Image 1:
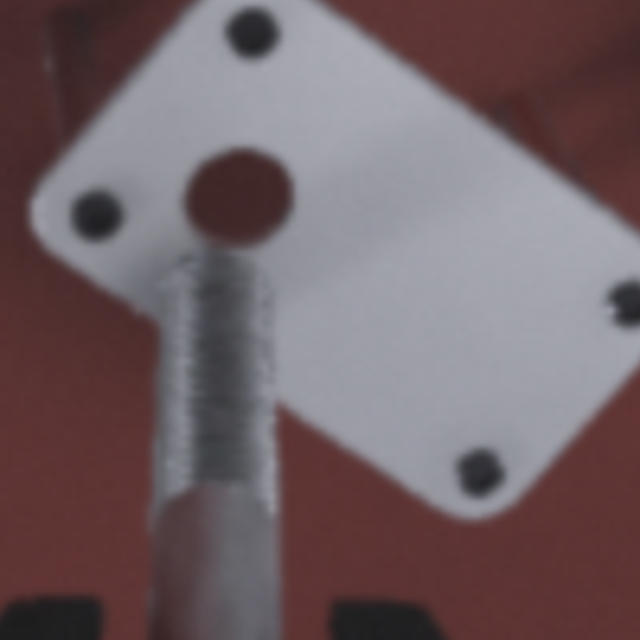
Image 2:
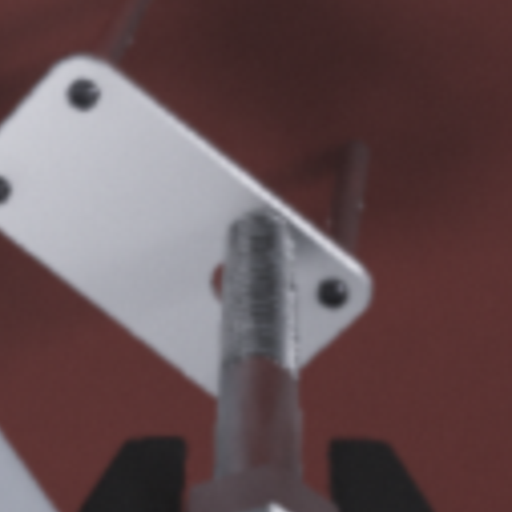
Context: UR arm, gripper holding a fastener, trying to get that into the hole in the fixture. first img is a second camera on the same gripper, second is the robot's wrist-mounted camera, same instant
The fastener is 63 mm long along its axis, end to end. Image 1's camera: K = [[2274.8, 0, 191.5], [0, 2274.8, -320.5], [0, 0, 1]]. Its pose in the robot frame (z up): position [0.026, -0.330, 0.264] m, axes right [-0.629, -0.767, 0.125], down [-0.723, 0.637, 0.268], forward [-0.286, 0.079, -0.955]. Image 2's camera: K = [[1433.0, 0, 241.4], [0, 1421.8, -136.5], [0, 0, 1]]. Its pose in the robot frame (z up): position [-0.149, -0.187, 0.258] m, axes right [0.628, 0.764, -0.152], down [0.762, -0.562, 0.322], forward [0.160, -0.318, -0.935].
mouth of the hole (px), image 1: (239,199)
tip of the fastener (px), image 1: (216,293)
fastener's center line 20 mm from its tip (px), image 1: (215,428)
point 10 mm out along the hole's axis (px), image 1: (256,256)
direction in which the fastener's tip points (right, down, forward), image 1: [0.01, -0.30, 0.95]
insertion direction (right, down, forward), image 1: [-0.13, -0.27, 0.96]
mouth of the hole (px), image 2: (245,286)
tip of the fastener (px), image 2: (258,238)
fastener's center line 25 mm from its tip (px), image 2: (258,347)
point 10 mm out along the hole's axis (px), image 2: (234,328)
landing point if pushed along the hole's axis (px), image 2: (259,235)
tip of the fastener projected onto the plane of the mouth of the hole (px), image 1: (215,288)
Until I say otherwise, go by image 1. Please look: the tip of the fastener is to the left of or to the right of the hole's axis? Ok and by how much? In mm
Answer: 4.2 mm left
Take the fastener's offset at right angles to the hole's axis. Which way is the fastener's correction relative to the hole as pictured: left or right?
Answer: Right
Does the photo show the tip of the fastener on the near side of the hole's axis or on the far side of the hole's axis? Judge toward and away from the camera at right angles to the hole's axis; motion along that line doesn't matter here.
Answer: far side
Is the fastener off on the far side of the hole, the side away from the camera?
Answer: Yes
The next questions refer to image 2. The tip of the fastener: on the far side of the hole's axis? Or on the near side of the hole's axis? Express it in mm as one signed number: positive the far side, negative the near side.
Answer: -9.0
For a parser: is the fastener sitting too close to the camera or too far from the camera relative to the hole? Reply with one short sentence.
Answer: It is too close to the camera.
